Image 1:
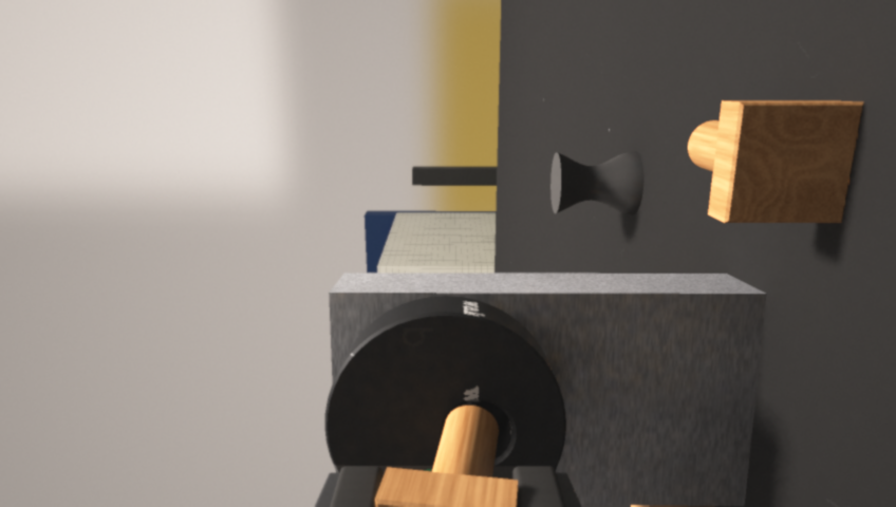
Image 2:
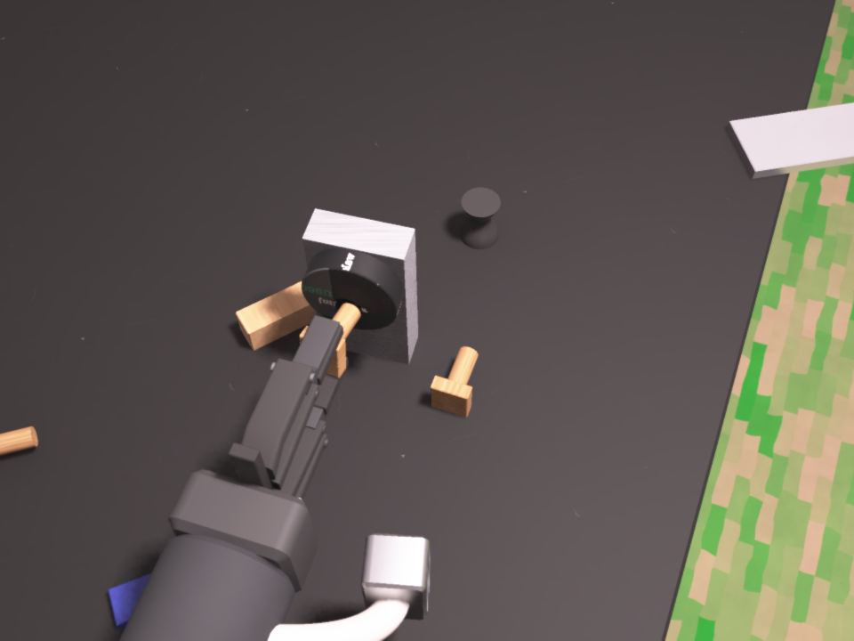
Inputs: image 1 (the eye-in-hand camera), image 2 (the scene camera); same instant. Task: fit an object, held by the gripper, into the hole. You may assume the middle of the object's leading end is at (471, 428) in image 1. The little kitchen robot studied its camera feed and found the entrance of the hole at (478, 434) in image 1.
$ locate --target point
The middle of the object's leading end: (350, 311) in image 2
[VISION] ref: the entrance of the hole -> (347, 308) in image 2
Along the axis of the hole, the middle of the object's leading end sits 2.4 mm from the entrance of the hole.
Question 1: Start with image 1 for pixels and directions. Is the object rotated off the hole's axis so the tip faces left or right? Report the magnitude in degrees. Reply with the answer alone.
9 degrees right
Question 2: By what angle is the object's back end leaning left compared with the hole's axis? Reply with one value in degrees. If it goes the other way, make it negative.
9
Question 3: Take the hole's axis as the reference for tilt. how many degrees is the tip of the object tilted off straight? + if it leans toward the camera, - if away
+8°
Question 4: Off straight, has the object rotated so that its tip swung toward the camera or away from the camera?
Toward the camera
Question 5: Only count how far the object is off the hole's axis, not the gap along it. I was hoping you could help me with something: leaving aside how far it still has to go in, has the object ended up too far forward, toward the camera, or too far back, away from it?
forward
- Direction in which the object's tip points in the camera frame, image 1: [0.16, -0.33, 0.93]
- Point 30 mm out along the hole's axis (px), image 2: (329, 356)
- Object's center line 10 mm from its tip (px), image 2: (341, 324)
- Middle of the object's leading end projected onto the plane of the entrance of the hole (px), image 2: (352, 307)
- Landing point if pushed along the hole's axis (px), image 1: (471, 422)
